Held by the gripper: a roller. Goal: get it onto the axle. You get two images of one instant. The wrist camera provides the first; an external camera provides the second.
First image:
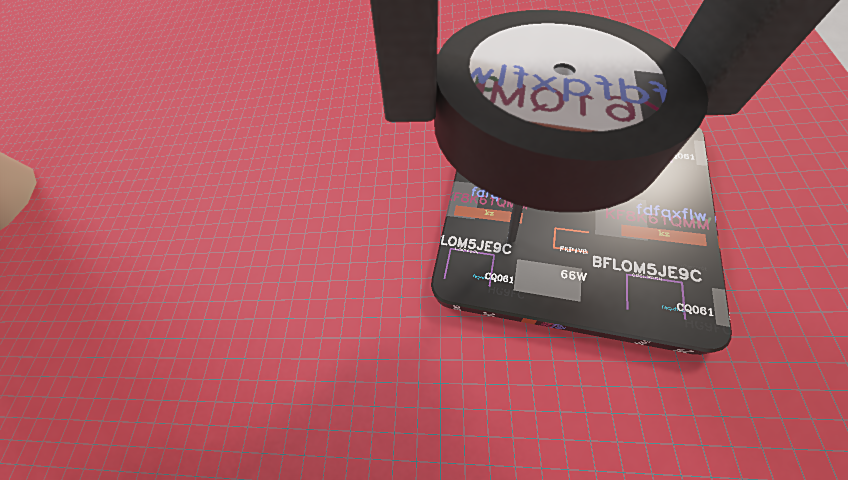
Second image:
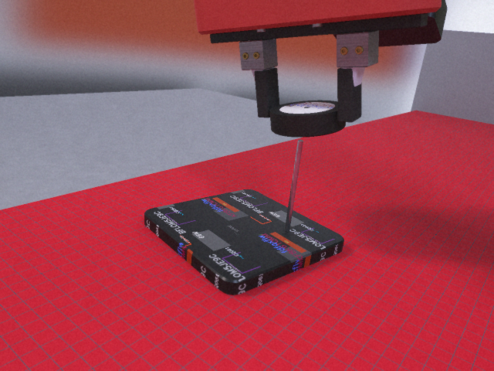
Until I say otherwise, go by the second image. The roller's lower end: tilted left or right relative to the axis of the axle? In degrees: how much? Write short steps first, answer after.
Lower end at (307, 127)
10 mm back along its center line: (307, 111)
If it were straight, that would be at (310, 111)
The difference has a component of 3.1 px left
At about 1.66 px/mm, that's 3.1 / 1.66 = 1.9 mm
Its rear end leans asin(1.9 / 10) = 11° that way, so its lower end points right
So: Right, 11°
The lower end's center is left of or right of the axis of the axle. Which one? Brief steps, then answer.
Lower end at (307, 127), axle at (300, 139)
Gap along the axis ≈ 6.8 mm
Pushed straight on, it lands at (306, 138)
Its miss has a component of 5.2 px right
Scale that way ≈ 1.64 px/mm
Offset = 5.2 / 1.64 = 3.2 mm
So: Right
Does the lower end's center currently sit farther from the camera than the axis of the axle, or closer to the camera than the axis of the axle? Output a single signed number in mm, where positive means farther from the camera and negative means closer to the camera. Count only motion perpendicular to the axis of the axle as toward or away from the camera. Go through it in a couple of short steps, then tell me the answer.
The second image: lower end at (307, 127), axle at (300, 139)
The first image: lower end at (543, 128), axle at (533, 126)
Let g be the gap along the axis, d the offset away from the second image's camera, and s the offset to the right in the second image
s ≈ 3.1 mm
In the second image it looks 8.0 mm out along the axis: 0.97 g + 0.22 d = 8.0
In the first image it looks 2.0 mm across the axis (right is positive): 0.69 d - 0.72 s = 2.0
Solving: g = 6.9 mm, d = 6.1 mm
So: 6.1
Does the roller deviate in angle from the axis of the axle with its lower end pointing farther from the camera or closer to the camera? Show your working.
If it were straight, the roller would be seen about 79° from end-on
It's seen about 76° from end-on
Its rear end leans 79 - 76 = 3° closer to the camera, so its lower end points farther from the camera
So: Farther
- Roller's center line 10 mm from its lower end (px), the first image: (559, 82)
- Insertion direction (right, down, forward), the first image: [0.15, 0.42, 0.89]
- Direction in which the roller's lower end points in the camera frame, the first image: [0.01, 0.54, 0.84]
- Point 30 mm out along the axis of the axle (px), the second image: (308, 89)
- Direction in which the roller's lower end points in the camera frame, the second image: [0.09, 0.93, 0.37]
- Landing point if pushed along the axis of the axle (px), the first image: (538, 149)
